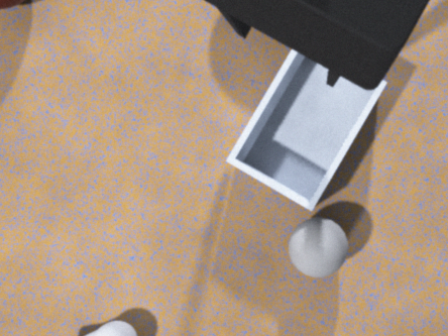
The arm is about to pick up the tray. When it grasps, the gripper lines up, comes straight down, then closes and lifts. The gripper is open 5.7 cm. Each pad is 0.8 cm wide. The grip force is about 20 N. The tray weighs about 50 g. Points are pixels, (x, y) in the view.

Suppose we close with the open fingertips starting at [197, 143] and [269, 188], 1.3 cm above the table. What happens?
A finger hits the tray on the way in.
